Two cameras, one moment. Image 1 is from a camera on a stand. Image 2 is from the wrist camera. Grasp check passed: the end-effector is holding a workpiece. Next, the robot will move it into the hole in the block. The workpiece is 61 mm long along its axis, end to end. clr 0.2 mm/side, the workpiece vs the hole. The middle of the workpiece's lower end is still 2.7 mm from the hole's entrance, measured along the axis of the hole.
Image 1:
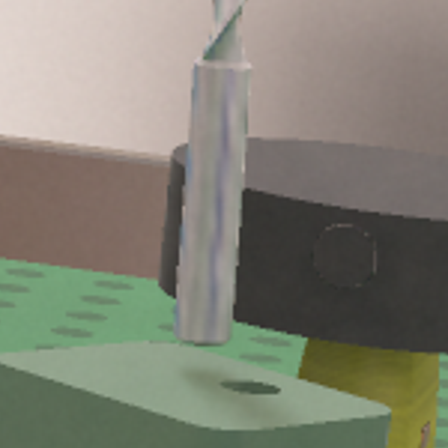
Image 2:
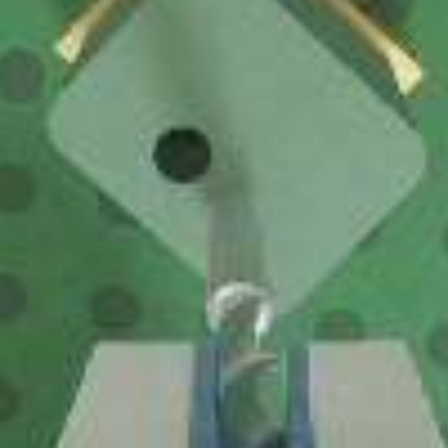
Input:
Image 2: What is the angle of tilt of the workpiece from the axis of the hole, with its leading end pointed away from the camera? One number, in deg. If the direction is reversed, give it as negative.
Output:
0
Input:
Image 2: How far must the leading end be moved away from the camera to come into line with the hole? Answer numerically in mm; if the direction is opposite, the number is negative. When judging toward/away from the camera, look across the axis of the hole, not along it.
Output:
-5.4
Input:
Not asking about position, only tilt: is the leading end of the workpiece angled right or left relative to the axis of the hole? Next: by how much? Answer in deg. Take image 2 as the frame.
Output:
Left, 2 degrees
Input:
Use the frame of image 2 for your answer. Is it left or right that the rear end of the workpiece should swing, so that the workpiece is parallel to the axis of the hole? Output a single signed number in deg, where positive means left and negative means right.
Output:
2
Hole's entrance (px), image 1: (250, 387)
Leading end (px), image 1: (201, 341)
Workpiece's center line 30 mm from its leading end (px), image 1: (225, 34)
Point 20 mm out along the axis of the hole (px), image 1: (273, 182)
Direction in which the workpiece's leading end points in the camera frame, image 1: [-0.11, 0.96, 0.25]
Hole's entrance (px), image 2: (182, 155)
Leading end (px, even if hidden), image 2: (233, 219)
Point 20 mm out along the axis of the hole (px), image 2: (174, 214)
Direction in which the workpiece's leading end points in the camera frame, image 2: [-0.03, -0.35, 0.94]
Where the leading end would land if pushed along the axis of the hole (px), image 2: (233, 211)
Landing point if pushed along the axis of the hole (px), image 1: (198, 369)
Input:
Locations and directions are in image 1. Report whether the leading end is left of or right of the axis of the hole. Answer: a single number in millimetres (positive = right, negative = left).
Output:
-5.2
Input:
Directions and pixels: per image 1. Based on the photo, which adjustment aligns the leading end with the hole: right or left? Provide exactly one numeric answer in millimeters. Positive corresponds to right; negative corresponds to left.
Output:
5.2
